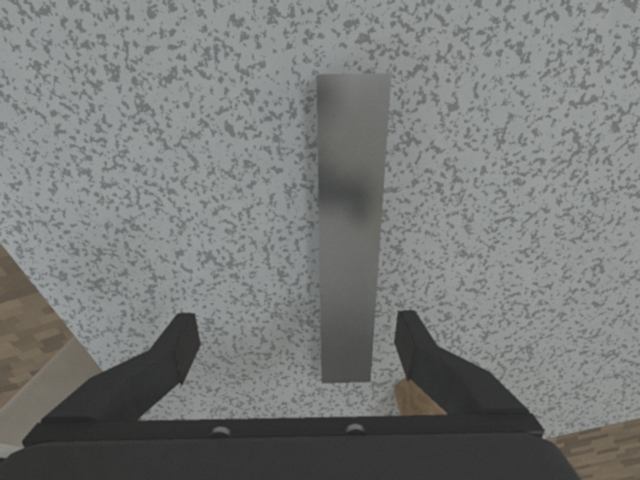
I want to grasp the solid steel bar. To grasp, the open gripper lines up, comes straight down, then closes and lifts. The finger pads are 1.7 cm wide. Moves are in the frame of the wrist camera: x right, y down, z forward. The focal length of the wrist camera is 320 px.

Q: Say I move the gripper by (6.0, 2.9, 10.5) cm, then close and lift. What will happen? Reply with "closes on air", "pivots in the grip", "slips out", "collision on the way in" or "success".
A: collision on the way in

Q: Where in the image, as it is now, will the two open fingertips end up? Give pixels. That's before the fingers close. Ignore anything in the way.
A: (331, 328) and (442, 326)
